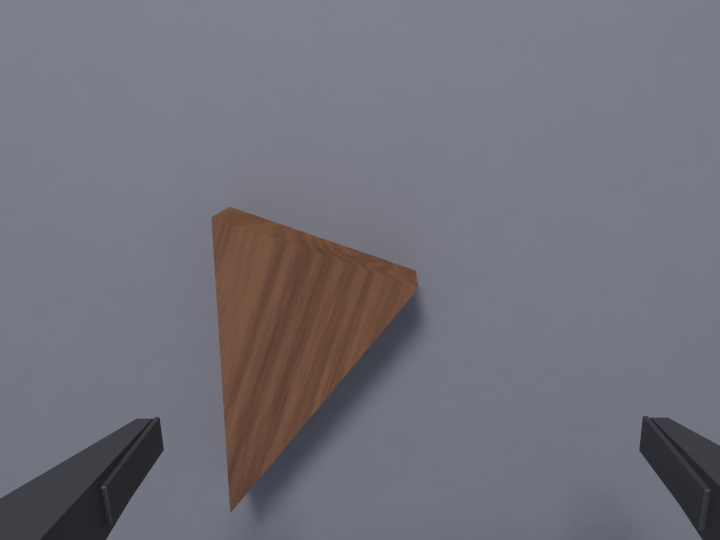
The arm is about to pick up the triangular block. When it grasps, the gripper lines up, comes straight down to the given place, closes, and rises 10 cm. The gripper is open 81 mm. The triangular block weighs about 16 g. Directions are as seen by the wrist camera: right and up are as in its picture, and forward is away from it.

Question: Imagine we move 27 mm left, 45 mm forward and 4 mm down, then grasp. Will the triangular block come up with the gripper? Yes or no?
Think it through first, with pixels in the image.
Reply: Open fingertips: [114, 400] and [438, 399]
Their height above the table: 11 mm
Way in: clear.
The fingers overlap it by 4 mm from their tips.
Width at the pads: 25 mm
Once gripped, the pads press on it about 20° from head-on.
Weight: about 16 g
Center of mass: [290, 335], 16 mm horizontally from the middle of where it's gripped
The pads can hold that.
Answer: Yes
